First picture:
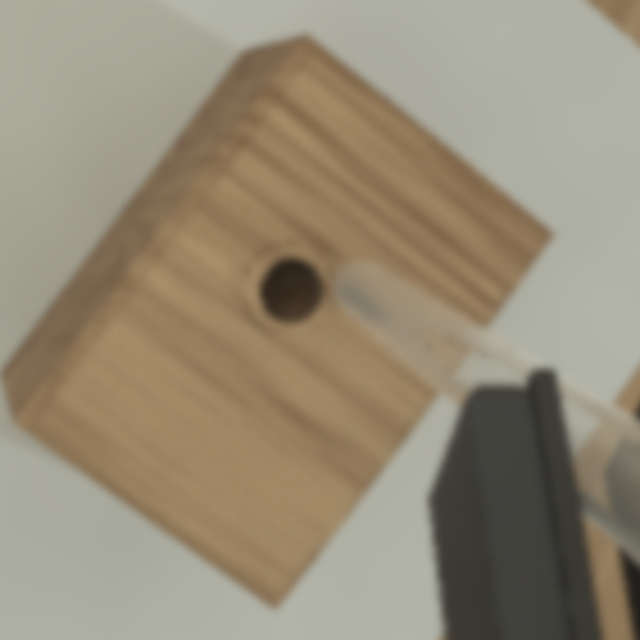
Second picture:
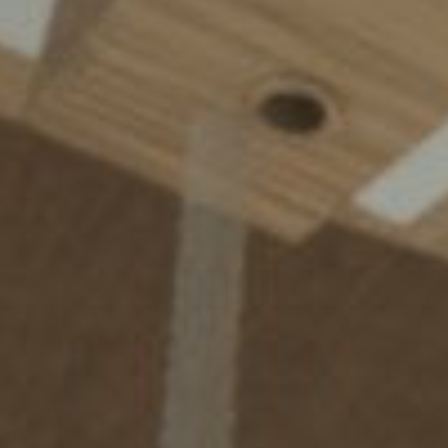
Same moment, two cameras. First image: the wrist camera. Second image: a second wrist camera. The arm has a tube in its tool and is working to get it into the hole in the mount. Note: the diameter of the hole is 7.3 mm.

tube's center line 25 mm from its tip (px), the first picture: [406, 320]
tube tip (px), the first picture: [361, 288]
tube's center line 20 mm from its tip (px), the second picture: [208, 285]
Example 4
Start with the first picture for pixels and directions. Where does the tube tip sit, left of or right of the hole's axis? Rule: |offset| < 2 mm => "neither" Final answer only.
right
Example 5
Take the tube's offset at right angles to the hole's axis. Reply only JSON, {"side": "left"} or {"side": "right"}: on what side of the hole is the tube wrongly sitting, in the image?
{"side": "right"}
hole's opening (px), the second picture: [292, 113]
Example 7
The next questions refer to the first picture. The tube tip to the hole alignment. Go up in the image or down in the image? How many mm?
0 mm
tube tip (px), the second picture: [221, 127]
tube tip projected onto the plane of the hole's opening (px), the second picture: [224, 113]
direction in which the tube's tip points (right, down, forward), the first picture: [0.00, -0.03, 1.00]
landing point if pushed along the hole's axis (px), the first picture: [356, 286]
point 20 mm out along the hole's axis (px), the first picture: [336, 310]
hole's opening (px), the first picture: [291, 290]
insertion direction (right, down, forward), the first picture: [-0.09, -0.01, 1.00]
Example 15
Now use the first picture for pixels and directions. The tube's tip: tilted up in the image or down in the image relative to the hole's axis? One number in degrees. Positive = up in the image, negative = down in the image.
1
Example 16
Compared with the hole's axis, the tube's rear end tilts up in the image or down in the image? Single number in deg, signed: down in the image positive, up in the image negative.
1
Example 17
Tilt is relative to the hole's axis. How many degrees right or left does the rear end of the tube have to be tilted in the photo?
5° right.
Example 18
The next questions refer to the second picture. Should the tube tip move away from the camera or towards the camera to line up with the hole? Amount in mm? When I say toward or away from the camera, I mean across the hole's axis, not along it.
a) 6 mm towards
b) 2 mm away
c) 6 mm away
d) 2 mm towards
d
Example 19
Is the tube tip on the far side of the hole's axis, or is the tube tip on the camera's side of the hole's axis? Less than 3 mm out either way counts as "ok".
ok
